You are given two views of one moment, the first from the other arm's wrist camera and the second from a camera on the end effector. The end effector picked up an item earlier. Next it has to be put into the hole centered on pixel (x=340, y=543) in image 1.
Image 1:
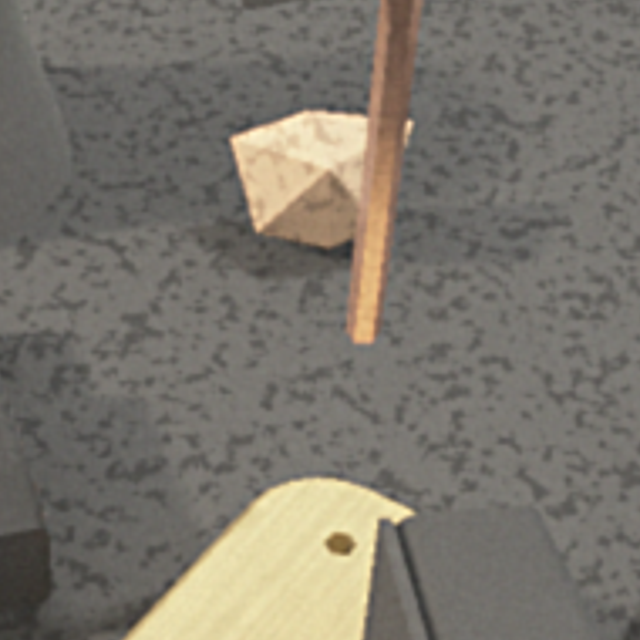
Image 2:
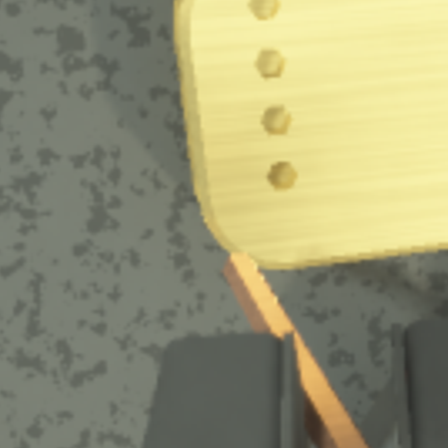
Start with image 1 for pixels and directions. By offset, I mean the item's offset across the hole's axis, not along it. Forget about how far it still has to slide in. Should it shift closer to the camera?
Yes
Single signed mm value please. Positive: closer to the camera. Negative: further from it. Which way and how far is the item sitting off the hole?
-10.3
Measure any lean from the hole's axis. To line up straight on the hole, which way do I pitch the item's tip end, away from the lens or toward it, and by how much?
Toward the lens, 1.9°
